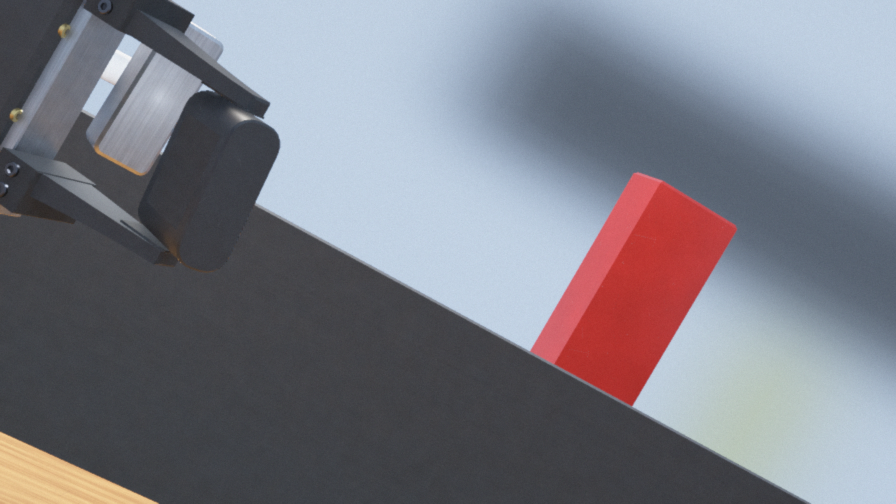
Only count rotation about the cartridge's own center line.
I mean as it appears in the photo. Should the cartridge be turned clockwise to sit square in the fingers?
Yes

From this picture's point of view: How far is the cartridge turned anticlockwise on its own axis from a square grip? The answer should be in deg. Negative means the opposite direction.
4.8

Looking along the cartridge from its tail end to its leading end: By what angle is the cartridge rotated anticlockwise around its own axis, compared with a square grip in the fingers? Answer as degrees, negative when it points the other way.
-4.8
